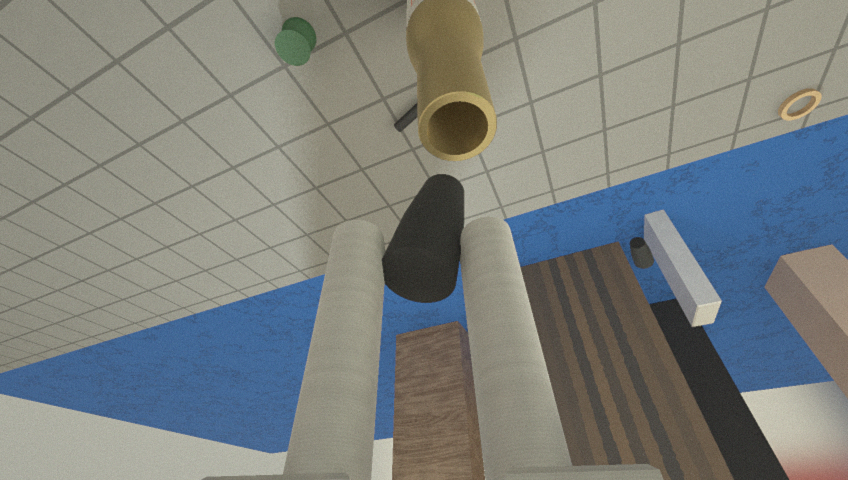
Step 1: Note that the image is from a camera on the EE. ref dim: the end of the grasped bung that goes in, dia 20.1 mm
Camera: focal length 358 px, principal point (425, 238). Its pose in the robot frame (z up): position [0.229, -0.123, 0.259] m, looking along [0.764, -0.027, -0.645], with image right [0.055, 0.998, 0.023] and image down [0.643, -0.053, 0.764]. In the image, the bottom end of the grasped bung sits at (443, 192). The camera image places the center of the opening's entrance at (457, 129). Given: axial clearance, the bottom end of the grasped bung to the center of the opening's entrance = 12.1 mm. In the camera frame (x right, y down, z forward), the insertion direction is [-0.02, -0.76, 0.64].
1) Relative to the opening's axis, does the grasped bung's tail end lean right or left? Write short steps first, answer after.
Tip at (443, 192)
30 mm back along its center line: (426, 247)
If it were straight, that would be at (449, 259)
The difference has a component of 20.5 px left
At about 3.34 px/mm, that's 20.5 / 3.34 = 6.1 mm
Its tail end leans asin(6.1 / 30) = 12° that way, so its tip points right
Answer: left

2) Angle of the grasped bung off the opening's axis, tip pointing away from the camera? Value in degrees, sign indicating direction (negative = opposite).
11

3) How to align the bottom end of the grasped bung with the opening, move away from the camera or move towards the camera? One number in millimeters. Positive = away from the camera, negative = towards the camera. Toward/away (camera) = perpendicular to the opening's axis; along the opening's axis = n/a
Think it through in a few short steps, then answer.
Tip at (443, 192), opening at (457, 129)
Gap along the axis ≈ 12.1 mm
Pushed straight in, it lands at (441, 170)
Its miss has a component of 38.4 px away from the camera
Scale that way ≈ 2.29 px/mm
Offset = 38.4 / 2.29 = 16.8 mm
Answer: -16.8

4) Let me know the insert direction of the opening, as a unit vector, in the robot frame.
[0.00, 0.00, -1.00]

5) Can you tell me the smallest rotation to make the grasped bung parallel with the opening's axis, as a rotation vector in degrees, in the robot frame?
[-13, 10, 0]
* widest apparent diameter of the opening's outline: 62 px
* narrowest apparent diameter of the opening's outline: 53 px
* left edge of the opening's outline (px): (427, 134)
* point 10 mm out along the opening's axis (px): (460, 147)
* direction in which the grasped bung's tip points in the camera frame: [0.21, -0.63, 0.75]
